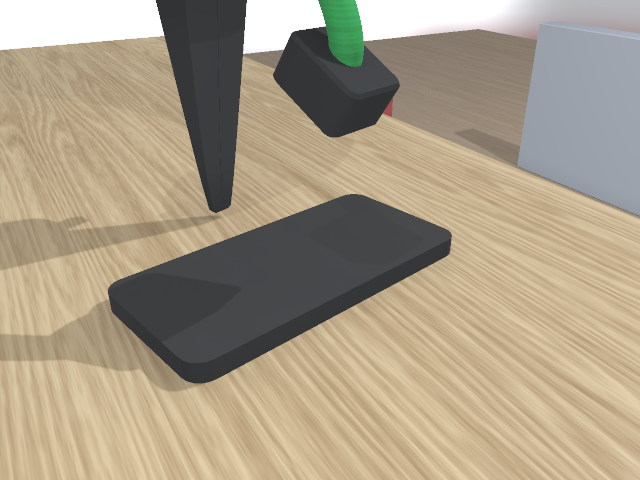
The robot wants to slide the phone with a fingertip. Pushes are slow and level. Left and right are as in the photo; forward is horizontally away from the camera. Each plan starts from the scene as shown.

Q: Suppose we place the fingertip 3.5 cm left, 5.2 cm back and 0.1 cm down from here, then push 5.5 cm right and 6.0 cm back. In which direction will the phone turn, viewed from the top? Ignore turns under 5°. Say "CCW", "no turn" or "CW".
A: CCW

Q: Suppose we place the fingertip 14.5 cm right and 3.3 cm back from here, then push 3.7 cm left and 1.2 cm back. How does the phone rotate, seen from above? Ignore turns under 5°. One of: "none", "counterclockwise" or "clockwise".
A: none

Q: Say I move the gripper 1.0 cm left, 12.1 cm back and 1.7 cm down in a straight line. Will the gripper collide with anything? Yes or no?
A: Yes

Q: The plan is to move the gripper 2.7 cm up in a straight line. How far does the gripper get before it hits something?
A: All the way

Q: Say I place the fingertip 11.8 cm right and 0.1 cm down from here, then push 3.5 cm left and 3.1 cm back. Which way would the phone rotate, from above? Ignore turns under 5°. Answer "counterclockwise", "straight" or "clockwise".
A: straight

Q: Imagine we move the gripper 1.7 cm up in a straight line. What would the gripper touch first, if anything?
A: Nothing

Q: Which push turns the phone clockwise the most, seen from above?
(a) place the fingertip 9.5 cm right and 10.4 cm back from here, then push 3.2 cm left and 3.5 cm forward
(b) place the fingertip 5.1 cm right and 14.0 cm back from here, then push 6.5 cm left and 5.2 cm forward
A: (b)
